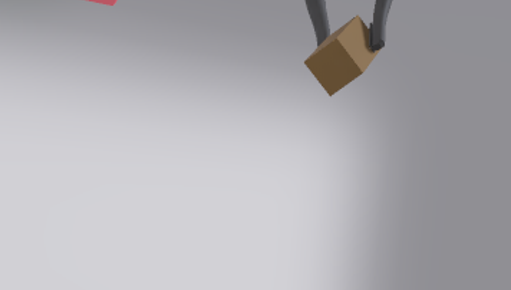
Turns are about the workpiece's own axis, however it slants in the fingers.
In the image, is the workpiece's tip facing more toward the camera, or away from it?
toward

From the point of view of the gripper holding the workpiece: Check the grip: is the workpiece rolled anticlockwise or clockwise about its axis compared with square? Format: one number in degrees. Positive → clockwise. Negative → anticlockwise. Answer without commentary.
13
